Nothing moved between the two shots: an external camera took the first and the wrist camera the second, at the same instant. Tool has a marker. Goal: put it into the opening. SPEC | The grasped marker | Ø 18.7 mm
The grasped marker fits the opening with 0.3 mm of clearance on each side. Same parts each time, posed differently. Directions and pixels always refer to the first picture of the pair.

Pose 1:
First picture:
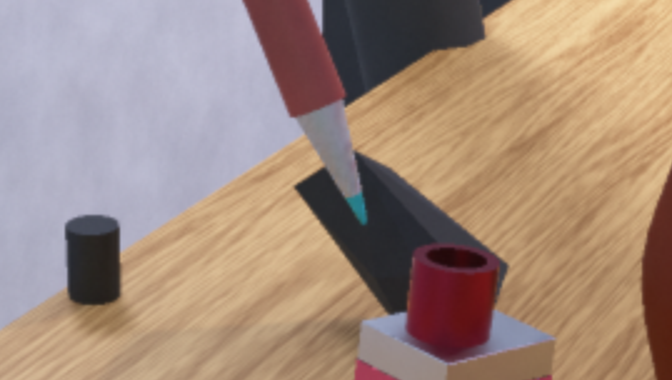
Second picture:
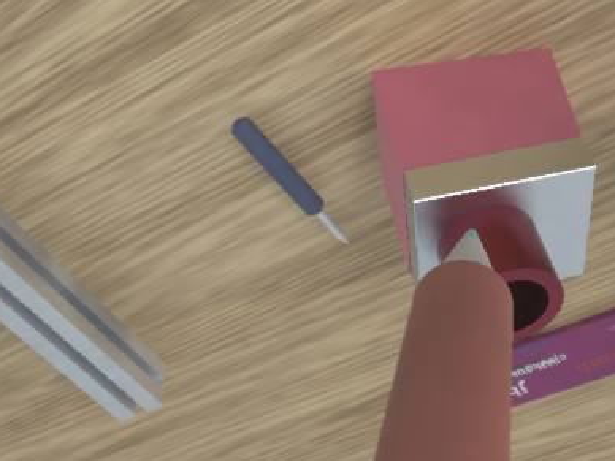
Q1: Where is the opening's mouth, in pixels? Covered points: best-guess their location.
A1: (456, 258)

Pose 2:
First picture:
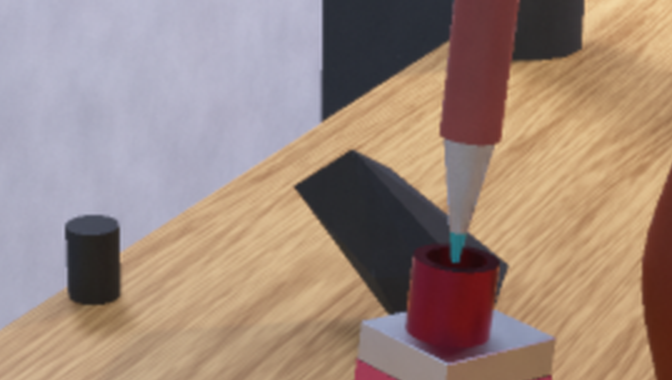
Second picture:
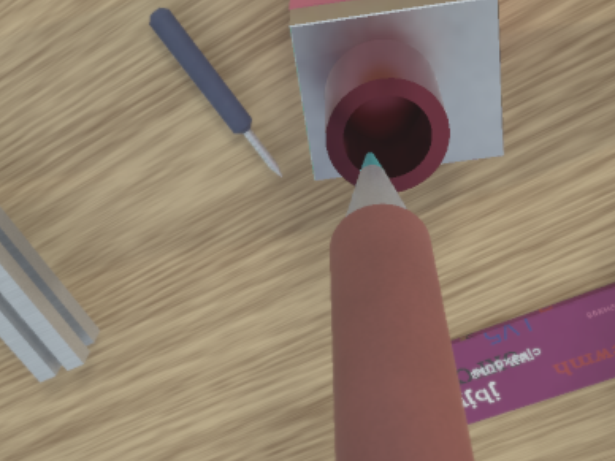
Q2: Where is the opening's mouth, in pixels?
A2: (456, 258)

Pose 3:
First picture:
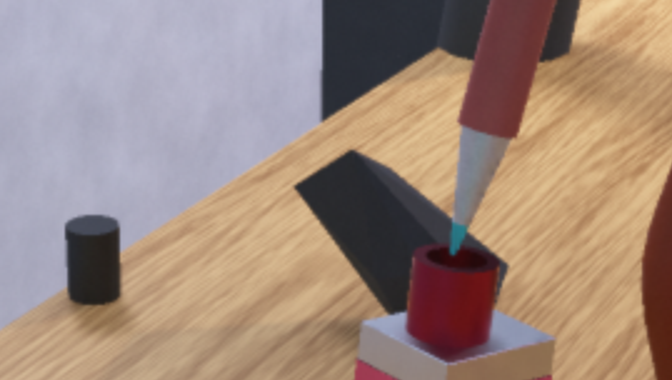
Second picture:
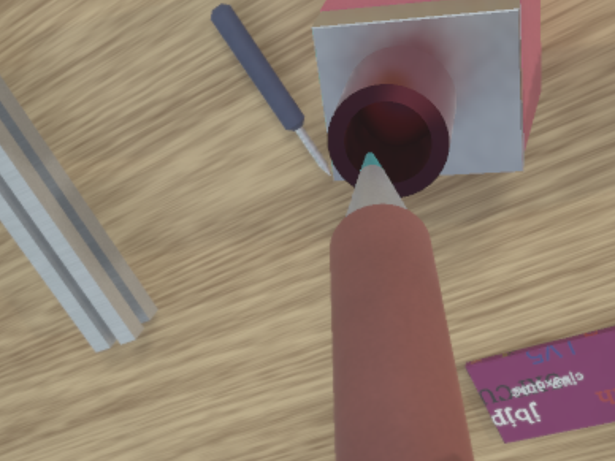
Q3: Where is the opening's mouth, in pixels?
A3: (456, 258)
